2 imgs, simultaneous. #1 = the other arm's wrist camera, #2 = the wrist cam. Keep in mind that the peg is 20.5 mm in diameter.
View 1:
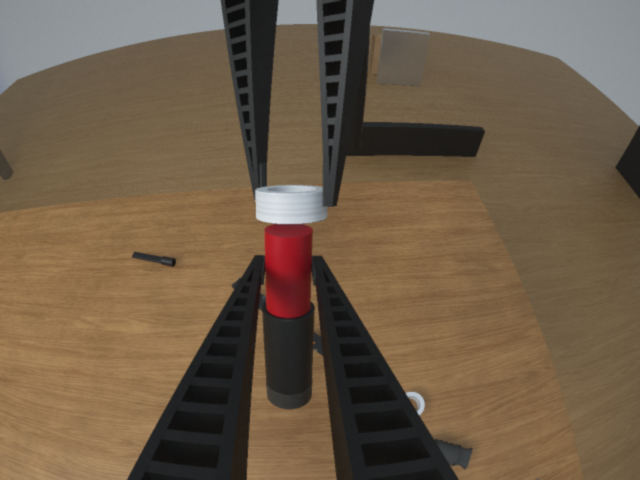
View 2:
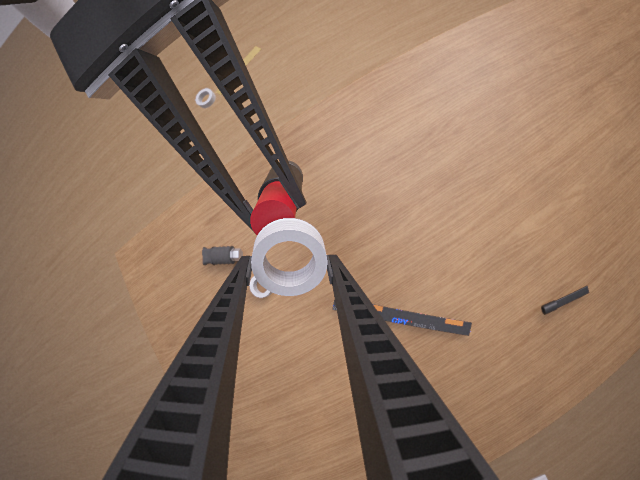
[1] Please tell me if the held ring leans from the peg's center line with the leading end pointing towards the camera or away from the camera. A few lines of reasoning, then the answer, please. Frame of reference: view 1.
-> If it were straight, the held ring would be seen about 75° from end-on
It's seen about 79° from end-on
Its rear end leans 79 - 75 = 4° away from the camera, so its leading end points towards the camera
Final answer: towards

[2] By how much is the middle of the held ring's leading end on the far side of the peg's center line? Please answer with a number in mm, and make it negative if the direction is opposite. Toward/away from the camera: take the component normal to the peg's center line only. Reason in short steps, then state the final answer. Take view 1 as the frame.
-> View 1: leading end at (291, 216), peg at (288, 229)
View 2: leading end at (289, 250), peg at (272, 221)
Let g be the gap along the axis, d the offset away from view 1's camera, and s the offset to the right in view 1
s ≈ 1.4 mm
In view 1 it looks 6.1 mm out along the axis: 0.95 g + 0.3 d = 6.1
In view 2 it looks 11.4 mm across the axis (right is positive): 0.77 d - 0.64 s = 11.4
Solving: g = 1.4 mm, d = 16.0 mm
Final answer: 16.0

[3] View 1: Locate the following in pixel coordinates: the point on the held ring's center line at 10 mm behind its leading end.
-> (291, 195)

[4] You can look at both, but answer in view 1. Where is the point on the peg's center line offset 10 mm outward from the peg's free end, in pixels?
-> (288, 206)

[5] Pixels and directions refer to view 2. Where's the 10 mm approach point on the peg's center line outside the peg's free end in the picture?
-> (270, 229)

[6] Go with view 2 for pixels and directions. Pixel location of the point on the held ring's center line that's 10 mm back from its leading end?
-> (289, 261)

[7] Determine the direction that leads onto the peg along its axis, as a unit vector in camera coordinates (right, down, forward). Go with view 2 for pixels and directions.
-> [-0.02, -0.38, 0.93]

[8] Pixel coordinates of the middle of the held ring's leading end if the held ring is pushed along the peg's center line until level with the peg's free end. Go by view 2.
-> (289, 249)

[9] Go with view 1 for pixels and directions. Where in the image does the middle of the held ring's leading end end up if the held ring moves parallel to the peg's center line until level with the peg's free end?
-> (291, 219)
